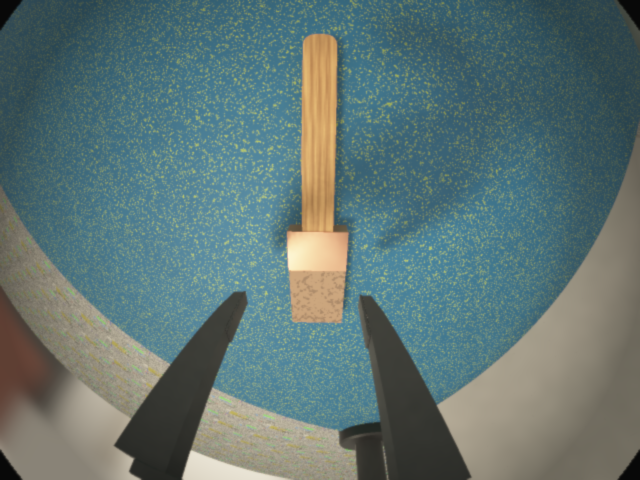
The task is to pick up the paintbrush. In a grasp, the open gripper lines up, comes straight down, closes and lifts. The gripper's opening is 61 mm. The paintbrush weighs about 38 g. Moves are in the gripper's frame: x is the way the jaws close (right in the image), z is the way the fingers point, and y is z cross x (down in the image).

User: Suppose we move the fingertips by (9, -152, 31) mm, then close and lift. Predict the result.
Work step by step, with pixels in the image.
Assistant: Open fingertips: (269, 26) and (378, 28)
Their height above the table: 9 mm
Way in: clear.
Between the pads: nothing. They close 4 mm to the side of it.
Answer: The fingers miss it, and close on air.

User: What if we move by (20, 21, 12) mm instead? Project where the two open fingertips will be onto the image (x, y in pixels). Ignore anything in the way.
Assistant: (288, 314) and (383, 314)

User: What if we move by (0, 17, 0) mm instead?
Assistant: (251, 320) and (355, 323)

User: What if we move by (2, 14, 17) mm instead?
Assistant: (259, 298) and (355, 301)
